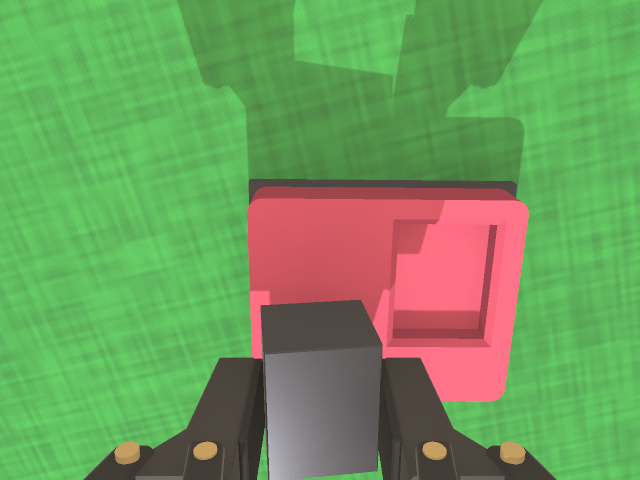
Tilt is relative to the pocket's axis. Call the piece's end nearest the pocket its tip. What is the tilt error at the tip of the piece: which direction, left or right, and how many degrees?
Left, 7°

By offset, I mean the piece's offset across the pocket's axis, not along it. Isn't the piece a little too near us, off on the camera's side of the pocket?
No

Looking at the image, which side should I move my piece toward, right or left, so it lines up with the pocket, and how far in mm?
Right, 44.0 mm

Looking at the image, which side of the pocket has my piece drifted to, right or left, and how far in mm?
Left, 44.0 mm

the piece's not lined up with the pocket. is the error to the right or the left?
to the left
